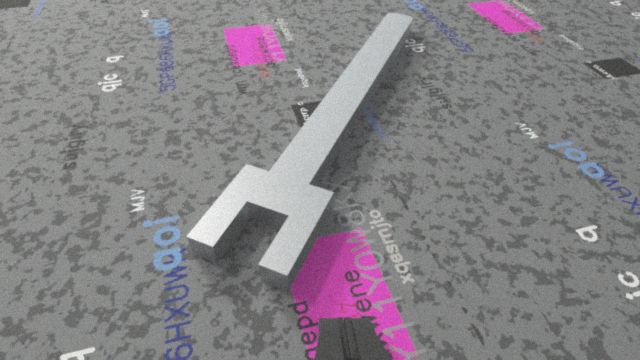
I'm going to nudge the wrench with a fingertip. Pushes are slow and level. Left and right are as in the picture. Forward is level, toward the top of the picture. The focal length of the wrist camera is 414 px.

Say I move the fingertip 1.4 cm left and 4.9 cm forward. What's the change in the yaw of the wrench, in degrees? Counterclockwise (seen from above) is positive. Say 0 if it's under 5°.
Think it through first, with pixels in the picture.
The push goes from (343, 325) to (301, 200).
In the picture, it goes mostly up.
The center of mass is at (338, 113).
The push's line passes left of the center of mass.
Pushing up, left of the center of mass, turns it clockwise.
Answer: -9
